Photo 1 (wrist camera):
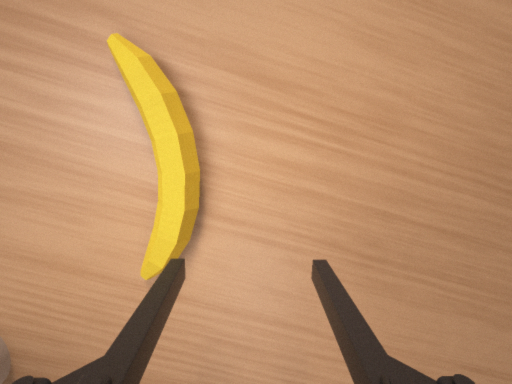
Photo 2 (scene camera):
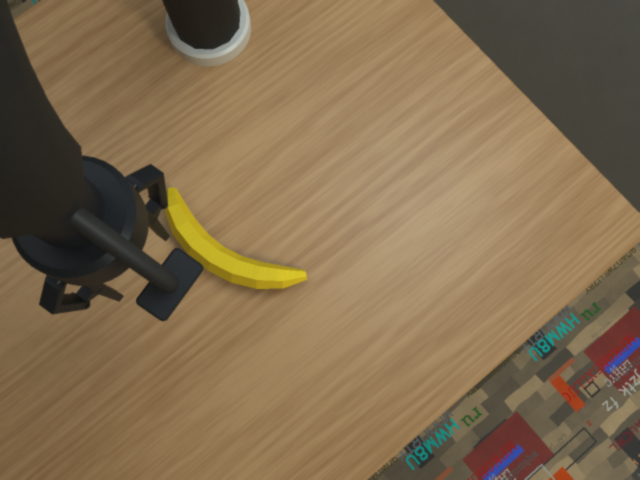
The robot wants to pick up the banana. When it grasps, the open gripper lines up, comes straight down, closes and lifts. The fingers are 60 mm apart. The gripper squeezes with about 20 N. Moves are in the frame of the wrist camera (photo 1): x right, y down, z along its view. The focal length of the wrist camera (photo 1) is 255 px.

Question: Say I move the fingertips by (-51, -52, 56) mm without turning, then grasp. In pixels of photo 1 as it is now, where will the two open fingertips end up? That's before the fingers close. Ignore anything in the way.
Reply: (134, 168) and (221, 170)

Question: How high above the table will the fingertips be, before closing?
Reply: 7 mm

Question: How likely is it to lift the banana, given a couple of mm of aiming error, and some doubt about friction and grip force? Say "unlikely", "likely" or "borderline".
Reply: likely
